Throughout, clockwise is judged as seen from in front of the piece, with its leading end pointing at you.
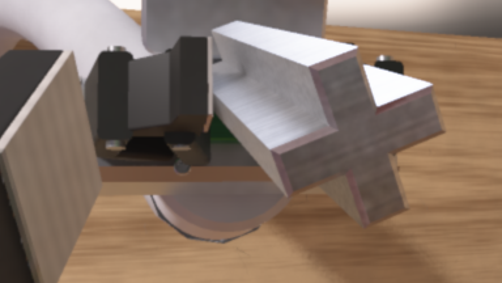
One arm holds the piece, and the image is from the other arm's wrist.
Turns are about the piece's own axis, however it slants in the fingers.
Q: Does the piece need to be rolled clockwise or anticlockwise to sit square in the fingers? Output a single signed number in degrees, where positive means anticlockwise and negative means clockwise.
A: -22
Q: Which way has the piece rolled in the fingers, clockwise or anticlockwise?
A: anticlockwise
